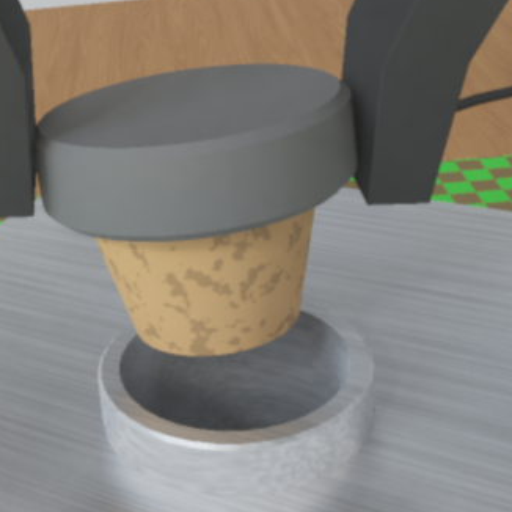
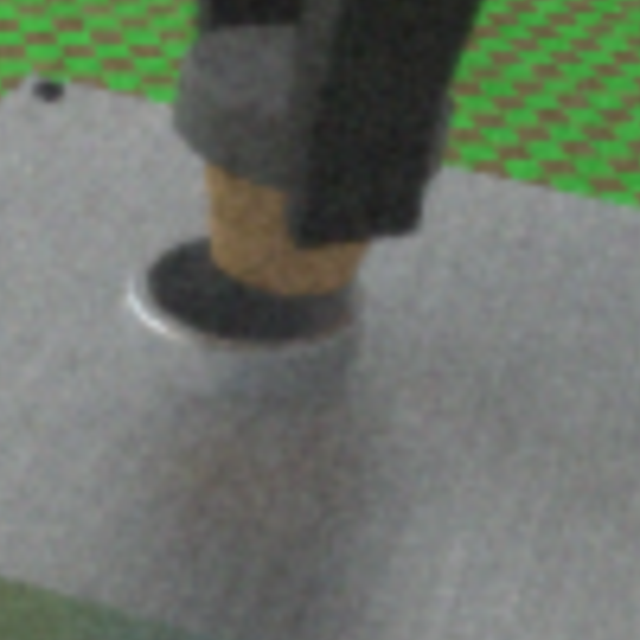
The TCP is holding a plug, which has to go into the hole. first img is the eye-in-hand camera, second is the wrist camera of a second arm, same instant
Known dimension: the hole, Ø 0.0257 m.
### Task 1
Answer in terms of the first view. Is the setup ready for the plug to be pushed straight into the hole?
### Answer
No. Tilt the plug's upper end 3° to the right and 6° toward the viewer, pivoting on its lower end. Shift the plug 1.5 mm to the right and 4.6 mm toward the viewer. Then push it straight in.
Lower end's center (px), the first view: (217, 316)
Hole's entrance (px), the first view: (233, 359)
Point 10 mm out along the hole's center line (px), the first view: (227, 280)
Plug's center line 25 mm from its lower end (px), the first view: (187, 107)
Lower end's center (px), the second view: (283, 259)
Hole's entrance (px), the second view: (248, 286)
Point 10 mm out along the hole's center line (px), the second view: (255, 216)
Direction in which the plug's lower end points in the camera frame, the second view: [-0.19, 0.95, 0.24]
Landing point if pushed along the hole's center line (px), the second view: (281, 279)
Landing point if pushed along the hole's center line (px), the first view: (218, 337)

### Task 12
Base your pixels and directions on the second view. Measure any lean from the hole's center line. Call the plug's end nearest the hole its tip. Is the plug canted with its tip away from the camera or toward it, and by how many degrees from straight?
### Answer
Tip toward the camera, 5°

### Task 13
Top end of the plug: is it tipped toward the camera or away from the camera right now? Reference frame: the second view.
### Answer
away
